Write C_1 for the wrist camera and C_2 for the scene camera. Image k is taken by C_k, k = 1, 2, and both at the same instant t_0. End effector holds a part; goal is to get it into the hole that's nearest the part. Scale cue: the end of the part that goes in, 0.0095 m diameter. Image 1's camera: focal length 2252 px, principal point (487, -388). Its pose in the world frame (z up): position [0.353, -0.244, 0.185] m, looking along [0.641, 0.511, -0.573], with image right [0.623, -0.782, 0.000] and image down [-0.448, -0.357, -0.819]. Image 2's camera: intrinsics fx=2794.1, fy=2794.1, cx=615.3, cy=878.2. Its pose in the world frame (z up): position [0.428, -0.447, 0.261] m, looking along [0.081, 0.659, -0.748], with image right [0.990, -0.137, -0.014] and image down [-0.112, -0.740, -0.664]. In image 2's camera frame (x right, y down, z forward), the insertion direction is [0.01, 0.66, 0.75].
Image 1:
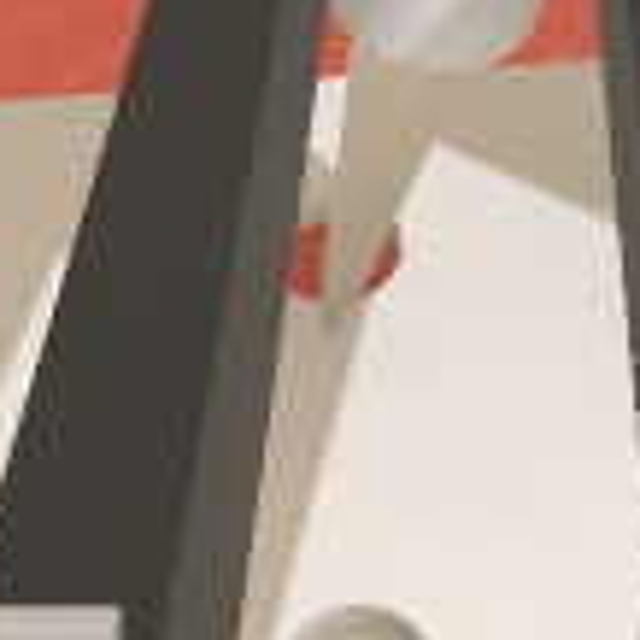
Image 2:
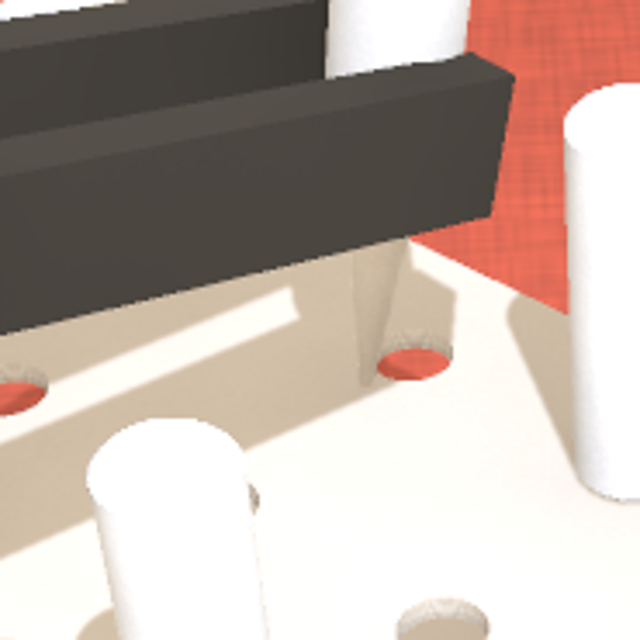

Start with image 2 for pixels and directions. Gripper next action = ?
Tilt the part's top 8° left and 10° away from the camera, pivoting on its tip. Shift the part 6 mm right and 5 mm away from the camera. Then guide it straight in.
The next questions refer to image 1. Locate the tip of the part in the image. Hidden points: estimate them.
(329, 327)
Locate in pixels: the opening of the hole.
(335, 247)
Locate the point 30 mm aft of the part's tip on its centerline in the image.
(407, 63)
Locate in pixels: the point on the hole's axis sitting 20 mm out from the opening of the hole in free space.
(325, 72)
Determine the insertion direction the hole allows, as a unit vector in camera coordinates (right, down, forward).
[0.00, 0.82, 0.57]
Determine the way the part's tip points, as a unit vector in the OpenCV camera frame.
[-0.22, 0.79, 0.57]
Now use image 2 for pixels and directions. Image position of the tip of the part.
(365, 381)
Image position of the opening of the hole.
(411, 354)
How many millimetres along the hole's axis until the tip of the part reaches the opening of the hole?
0 mm
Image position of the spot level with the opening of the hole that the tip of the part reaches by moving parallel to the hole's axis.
(365, 383)
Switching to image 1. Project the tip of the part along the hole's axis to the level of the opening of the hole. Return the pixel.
(329, 329)
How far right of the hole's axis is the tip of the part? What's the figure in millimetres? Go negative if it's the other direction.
-1
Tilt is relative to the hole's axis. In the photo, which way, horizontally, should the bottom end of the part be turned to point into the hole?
Right
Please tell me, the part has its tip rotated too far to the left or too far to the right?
Too far to the left.
